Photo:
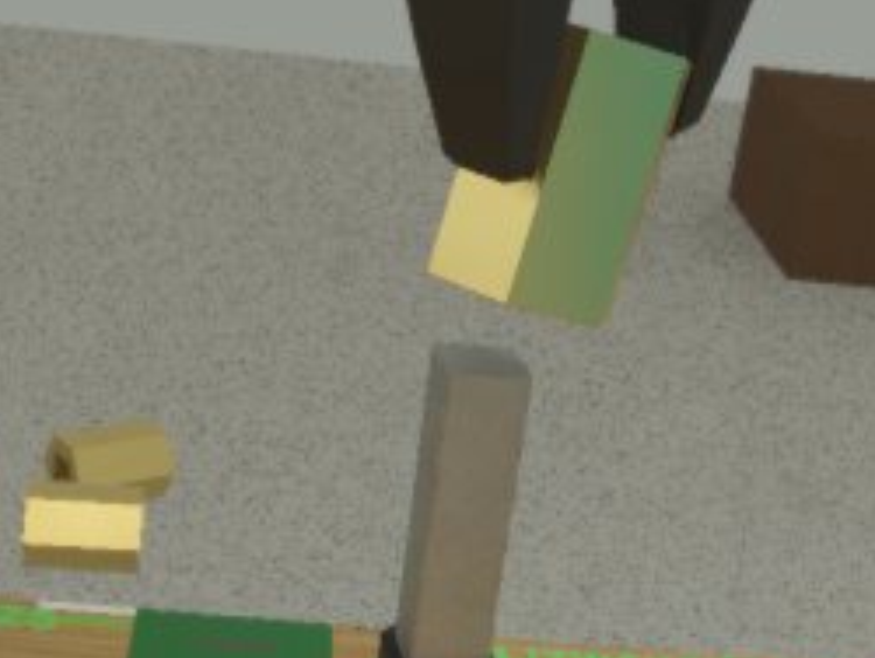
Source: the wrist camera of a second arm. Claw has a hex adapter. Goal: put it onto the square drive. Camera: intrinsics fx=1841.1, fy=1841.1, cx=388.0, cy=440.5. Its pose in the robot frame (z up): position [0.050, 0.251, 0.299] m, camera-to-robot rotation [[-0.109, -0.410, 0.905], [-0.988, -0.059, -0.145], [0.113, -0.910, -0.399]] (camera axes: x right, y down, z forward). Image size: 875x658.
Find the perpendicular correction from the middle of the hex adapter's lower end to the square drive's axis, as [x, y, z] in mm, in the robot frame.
[-1.1, 4.4, 0.0]

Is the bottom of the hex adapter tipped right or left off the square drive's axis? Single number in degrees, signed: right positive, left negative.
-9

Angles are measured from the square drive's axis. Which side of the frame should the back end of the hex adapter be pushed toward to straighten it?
Left

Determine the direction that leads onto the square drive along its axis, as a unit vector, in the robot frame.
[0.00, 0.00, -1.00]

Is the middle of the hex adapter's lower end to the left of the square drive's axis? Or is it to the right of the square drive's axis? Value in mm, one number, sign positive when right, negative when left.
+4.1

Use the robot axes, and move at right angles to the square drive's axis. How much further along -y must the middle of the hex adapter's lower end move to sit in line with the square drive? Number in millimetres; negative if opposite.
-4.4

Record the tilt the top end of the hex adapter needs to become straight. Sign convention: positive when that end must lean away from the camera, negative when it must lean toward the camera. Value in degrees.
-12°

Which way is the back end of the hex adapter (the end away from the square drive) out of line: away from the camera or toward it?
Away from the camera

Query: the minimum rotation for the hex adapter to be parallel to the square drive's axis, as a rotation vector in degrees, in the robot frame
[-11, -10, 0]

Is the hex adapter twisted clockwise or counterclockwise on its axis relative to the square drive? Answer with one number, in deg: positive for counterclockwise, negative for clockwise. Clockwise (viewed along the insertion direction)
+36

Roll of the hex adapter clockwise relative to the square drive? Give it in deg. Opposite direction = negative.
-36

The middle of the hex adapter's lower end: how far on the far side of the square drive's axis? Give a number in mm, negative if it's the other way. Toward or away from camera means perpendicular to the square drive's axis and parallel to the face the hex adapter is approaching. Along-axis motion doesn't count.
+2.0

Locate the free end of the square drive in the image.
(482, 360)

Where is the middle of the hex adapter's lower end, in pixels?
(519, 297)

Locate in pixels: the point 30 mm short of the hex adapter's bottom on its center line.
(583, 93)

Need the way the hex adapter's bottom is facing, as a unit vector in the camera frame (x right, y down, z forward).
[-0.28, 0.94, 0.21]

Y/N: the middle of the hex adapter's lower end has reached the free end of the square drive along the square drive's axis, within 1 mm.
No

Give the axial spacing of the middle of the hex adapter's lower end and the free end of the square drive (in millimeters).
9.6 mm

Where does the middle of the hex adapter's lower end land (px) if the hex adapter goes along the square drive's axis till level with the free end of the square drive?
(510, 359)
